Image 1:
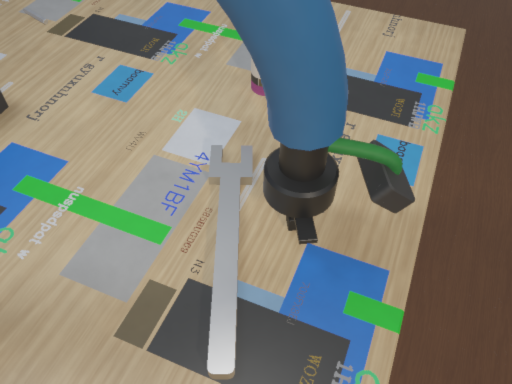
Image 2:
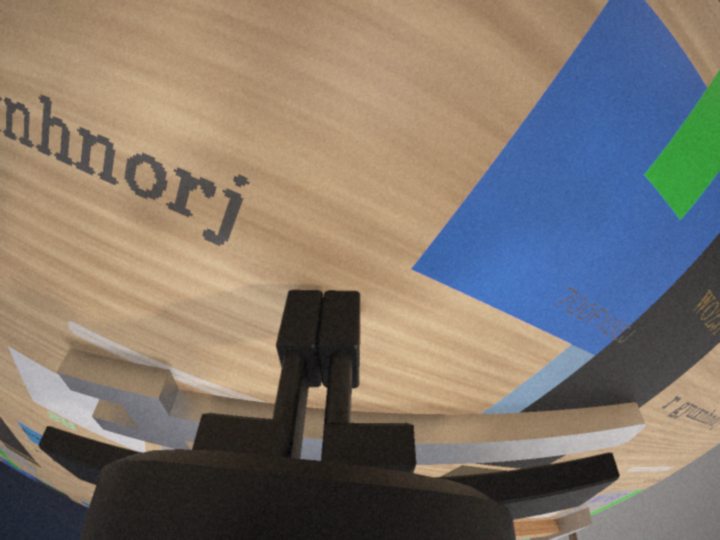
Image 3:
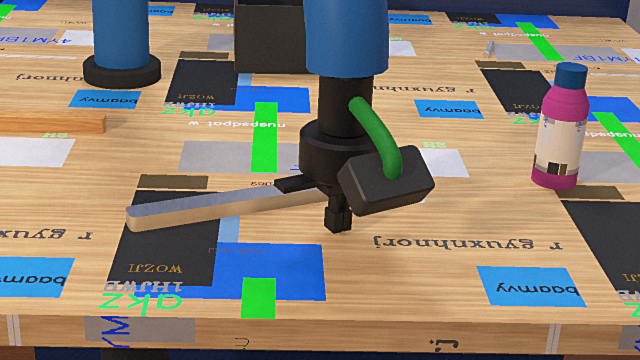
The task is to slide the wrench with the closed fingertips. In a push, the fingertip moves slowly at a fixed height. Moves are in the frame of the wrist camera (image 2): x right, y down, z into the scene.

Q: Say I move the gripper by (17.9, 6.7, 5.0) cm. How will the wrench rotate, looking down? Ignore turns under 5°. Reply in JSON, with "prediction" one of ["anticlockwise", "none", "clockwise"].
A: {"prediction": "none"}
